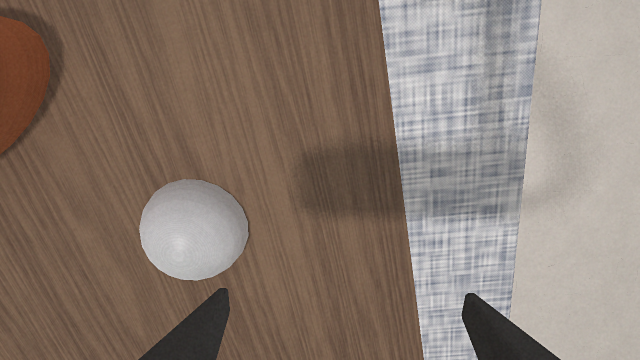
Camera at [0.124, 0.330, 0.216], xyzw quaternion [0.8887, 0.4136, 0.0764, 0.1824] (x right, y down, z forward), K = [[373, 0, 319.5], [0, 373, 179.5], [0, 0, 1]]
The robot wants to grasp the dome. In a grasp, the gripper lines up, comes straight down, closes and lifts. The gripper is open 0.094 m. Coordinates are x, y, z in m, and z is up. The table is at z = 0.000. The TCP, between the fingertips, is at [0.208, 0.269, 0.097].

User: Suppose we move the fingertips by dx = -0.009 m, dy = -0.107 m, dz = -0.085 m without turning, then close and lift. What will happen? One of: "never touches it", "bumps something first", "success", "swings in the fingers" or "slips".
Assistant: never touches it

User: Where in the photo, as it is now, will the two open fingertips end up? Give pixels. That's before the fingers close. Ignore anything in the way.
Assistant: [138, 286] and [276, 289]

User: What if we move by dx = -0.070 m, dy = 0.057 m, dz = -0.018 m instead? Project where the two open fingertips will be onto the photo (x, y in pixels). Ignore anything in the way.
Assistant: [213, 61] and [480, 65]

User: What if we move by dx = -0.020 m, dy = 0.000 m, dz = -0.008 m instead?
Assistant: [199, 255] and [430, 260]

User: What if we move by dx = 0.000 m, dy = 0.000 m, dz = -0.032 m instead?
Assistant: [245, 254] and [440, 257]

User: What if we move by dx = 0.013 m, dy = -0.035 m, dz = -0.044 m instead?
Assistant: [220, 292] and [393, 296]

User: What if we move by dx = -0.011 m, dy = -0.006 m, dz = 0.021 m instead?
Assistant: [178, 329] and [449, 335]

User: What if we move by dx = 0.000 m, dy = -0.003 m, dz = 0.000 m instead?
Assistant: [224, 303] and [457, 307]
